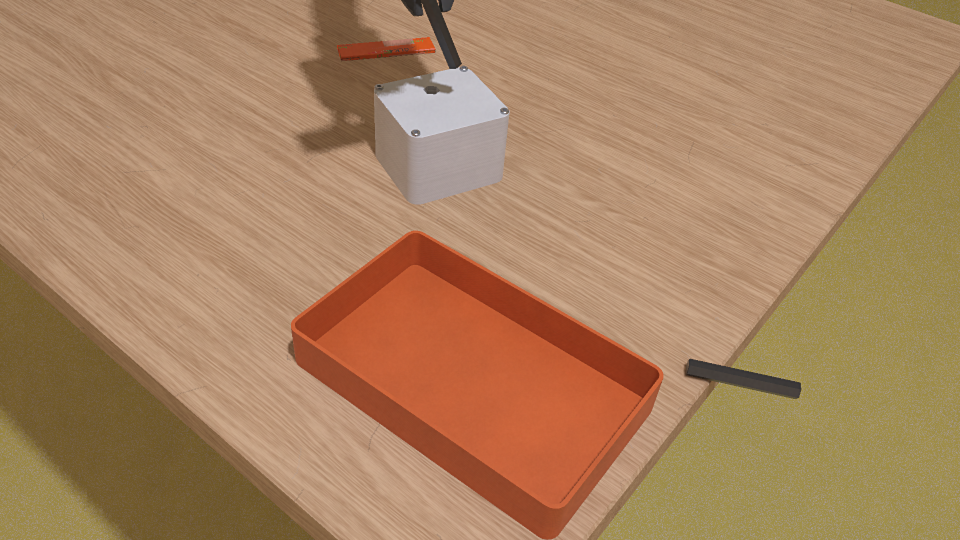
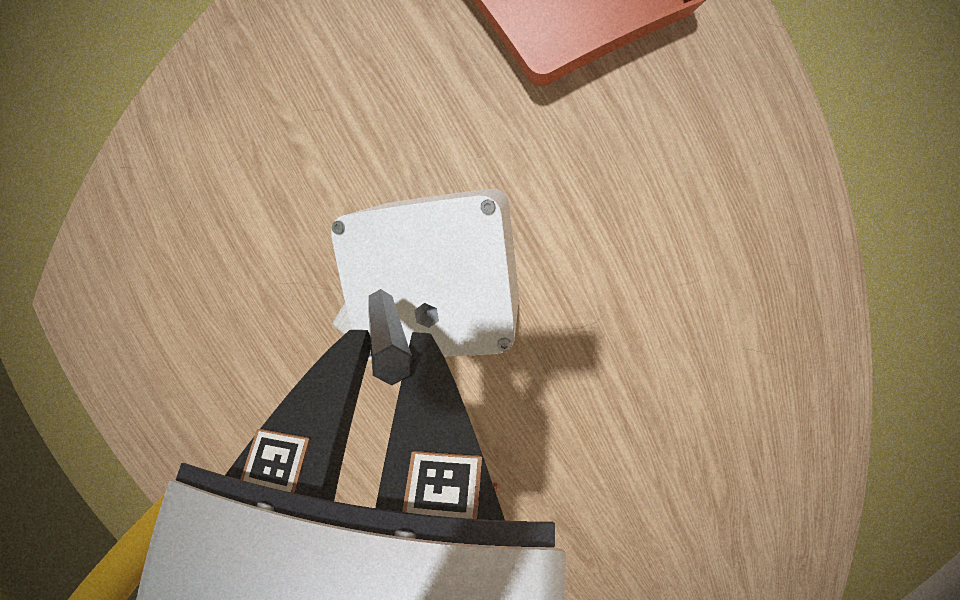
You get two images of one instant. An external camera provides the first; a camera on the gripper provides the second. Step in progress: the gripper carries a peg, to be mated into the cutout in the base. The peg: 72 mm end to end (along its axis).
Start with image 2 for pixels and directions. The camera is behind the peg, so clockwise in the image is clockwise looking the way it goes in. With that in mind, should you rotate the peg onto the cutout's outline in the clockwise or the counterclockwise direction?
Rotate it in the counterclockwise direction.
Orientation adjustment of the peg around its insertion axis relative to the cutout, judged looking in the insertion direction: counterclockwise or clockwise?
counterclockwise
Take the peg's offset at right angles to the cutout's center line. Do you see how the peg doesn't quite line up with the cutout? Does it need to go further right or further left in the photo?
It needs to go further right.
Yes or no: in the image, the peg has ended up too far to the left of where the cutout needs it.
Yes
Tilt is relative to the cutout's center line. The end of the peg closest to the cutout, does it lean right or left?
It leans left.
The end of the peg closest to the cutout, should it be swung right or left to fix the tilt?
It should be swung right.
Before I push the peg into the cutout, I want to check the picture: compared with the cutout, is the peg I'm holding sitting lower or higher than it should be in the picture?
higher
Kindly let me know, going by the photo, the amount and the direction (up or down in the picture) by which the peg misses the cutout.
Up, 17 mm
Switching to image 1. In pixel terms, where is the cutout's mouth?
(431, 90)
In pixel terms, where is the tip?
(454, 64)
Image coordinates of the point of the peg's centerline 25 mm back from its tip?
(444, 39)
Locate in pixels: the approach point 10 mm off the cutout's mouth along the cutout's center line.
(431, 79)
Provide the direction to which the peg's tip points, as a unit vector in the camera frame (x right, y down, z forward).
[0.28, 0.53, 0.81]
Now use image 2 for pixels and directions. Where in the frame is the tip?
(380, 302)
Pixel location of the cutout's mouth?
(426, 315)
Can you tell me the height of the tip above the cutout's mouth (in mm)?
30 mm
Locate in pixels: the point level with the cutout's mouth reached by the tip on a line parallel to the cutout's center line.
(401, 282)
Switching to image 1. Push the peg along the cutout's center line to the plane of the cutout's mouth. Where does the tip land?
(453, 98)
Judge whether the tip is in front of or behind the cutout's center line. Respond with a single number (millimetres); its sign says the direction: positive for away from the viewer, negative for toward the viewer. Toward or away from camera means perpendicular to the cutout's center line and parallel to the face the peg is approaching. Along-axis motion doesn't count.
-11
